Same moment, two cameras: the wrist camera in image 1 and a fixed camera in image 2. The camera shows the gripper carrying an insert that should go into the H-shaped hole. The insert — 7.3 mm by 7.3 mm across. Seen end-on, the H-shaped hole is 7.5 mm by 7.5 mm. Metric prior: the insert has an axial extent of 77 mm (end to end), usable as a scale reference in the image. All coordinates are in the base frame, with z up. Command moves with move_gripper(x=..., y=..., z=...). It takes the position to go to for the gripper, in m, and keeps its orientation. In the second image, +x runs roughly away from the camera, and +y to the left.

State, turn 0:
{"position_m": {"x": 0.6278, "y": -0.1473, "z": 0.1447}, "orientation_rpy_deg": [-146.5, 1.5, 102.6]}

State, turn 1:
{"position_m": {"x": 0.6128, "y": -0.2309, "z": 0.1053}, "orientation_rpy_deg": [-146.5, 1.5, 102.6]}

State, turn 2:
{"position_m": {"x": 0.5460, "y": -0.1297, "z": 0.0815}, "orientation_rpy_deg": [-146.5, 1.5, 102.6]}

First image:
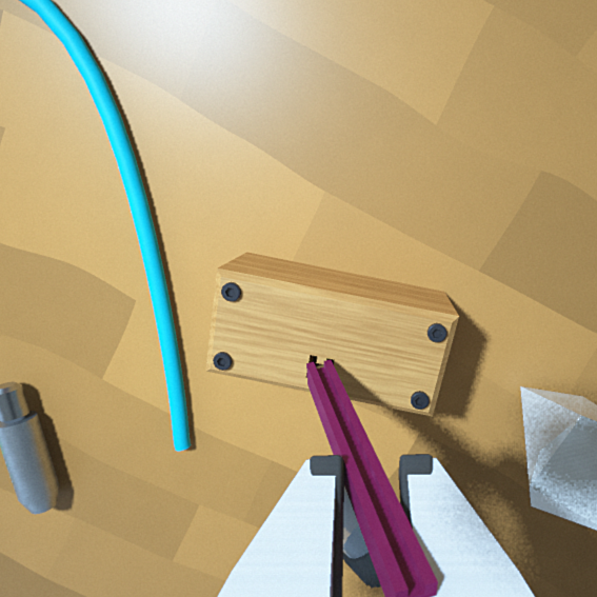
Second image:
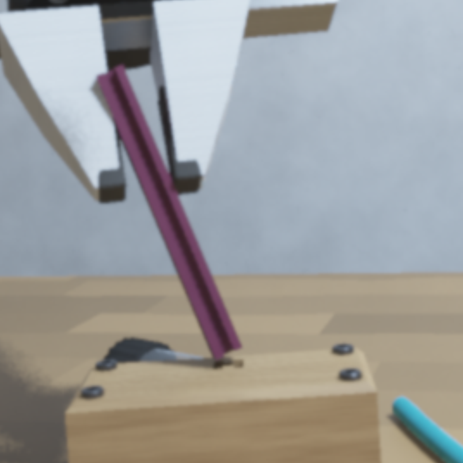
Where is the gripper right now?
{"x": 0.5460, "y": -0.1297, "z": 0.0815}

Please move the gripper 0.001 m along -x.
move_gripper(x=0.5450, y=-0.1297, z=0.0815)

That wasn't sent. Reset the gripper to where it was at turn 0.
move_gripper(x=0.6278, y=-0.1473, z=0.1447)
